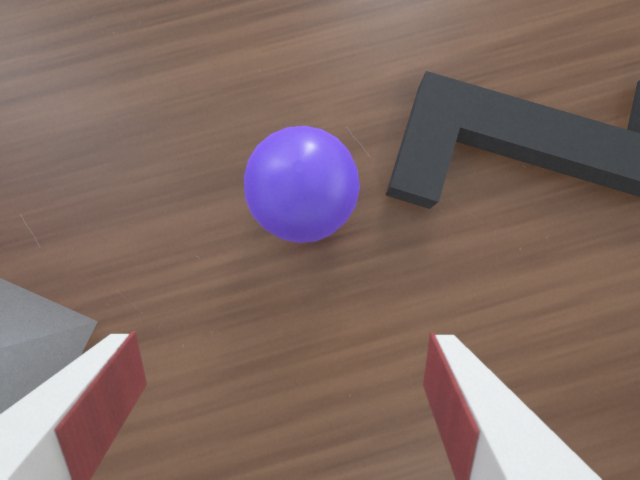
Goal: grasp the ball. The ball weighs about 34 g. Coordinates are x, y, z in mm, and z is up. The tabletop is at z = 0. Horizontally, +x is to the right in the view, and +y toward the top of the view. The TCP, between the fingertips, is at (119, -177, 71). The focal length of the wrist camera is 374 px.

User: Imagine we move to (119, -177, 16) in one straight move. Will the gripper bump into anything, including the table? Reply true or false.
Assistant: false
